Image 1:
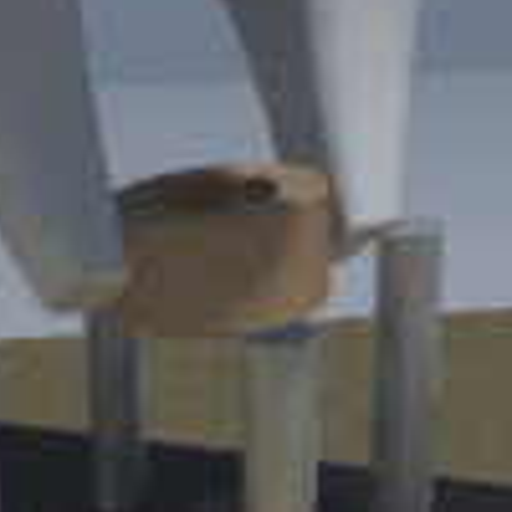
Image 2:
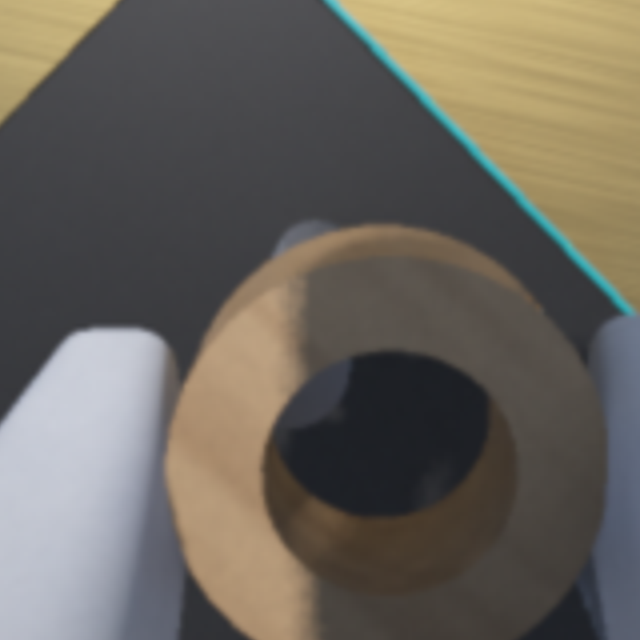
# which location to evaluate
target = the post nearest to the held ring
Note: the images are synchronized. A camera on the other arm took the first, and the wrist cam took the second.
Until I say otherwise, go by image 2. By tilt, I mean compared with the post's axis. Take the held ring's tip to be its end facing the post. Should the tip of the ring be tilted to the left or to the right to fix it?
The tip should be tilted to the right.
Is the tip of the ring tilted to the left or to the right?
The tip is tilted to the left.
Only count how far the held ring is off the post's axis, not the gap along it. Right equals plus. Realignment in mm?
-6.6 mm
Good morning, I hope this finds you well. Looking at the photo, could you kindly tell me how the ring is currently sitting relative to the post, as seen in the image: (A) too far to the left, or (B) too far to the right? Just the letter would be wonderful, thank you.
B
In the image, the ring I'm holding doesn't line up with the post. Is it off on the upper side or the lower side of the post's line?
lower
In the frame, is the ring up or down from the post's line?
It's down from the line in the frame.
